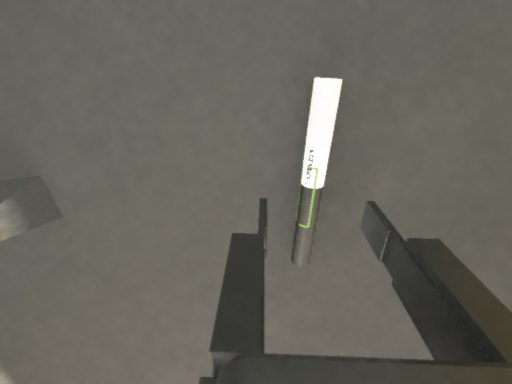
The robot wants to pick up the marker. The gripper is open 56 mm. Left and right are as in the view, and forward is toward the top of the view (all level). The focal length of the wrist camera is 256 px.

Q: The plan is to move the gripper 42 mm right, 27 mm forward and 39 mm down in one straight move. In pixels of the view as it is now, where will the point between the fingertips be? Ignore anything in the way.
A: (371, 149)

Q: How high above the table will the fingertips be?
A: 7 mm

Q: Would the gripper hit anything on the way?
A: Yes

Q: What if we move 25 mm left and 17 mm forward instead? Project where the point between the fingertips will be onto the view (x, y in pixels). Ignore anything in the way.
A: (273, 187)

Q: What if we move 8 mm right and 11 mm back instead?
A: (326, 229)

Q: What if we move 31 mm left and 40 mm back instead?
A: (261, 264)

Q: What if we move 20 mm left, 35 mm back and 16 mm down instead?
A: (277, 242)
